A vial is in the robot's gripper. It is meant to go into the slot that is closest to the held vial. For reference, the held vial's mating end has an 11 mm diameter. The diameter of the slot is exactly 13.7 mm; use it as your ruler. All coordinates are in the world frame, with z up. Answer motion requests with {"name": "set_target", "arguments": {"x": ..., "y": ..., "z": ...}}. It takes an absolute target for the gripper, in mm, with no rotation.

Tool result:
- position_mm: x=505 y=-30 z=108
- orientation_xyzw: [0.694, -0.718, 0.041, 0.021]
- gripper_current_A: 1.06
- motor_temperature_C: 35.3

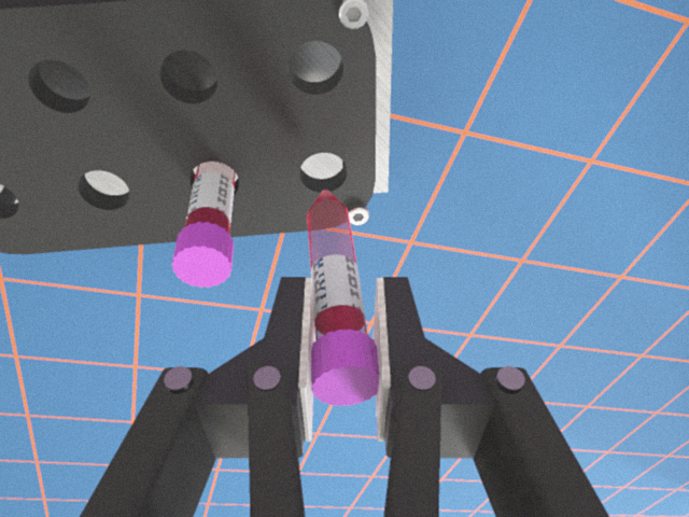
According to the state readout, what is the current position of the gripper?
x=505 y=-30 z=108
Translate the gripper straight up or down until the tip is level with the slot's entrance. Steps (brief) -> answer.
Now at x=505 y=-30 z=108
Move by x=0 y=0 z=-8
x: 505 + 0 = 505
y: -30 + 0 = -30
z: 108 - 8 = 100
Answer: {"name": "set_target", "arguments": {"x": 505, "y": -30, "z": 100}}
